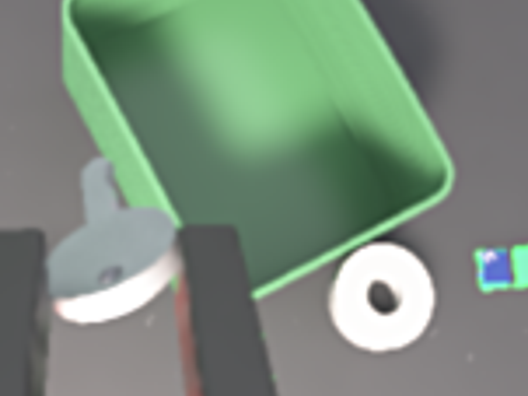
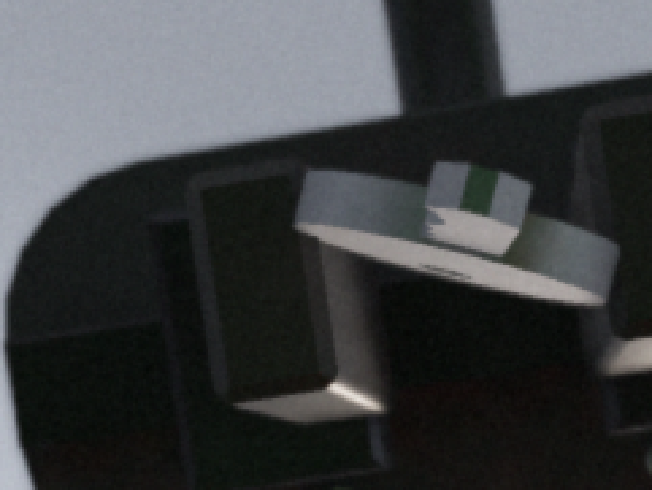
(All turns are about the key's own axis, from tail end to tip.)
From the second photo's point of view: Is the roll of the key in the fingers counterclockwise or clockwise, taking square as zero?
Clockwise
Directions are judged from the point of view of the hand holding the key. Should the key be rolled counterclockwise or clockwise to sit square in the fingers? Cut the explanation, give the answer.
Clockwise
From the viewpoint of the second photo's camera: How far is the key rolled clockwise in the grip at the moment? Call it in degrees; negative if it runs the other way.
+23
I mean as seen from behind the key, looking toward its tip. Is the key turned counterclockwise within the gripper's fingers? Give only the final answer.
Yes
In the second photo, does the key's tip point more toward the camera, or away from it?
Toward
